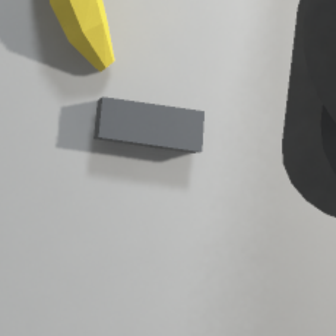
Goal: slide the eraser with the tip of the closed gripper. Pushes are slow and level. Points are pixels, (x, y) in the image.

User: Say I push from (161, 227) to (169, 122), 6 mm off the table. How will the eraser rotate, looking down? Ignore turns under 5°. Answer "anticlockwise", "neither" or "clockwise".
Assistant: anticlockwise
